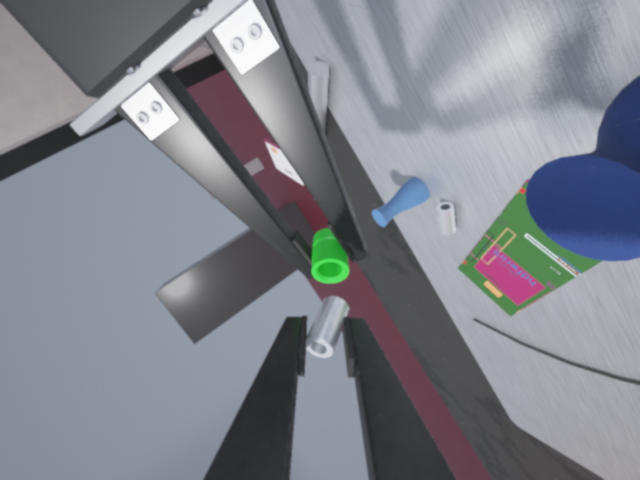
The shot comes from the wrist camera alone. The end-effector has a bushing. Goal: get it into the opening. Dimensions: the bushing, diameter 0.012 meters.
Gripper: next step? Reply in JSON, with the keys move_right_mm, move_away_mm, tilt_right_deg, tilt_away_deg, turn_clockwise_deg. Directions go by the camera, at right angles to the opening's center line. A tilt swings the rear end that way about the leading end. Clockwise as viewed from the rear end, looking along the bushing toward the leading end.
{"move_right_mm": -2.2, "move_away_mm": 5.4, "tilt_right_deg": 18, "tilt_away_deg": 9, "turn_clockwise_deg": 0}

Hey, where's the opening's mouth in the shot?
(330, 271)

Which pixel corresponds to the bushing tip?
(335, 306)

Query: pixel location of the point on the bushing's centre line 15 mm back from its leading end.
(325, 332)

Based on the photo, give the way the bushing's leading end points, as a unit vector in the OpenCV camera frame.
[0.33, -0.56, 0.76]

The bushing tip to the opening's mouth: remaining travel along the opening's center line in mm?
24.6 mm

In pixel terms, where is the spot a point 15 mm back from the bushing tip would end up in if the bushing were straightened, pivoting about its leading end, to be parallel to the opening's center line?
(336, 336)

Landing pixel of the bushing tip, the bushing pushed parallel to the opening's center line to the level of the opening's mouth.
(334, 264)

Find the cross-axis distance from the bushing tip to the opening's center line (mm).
5.9
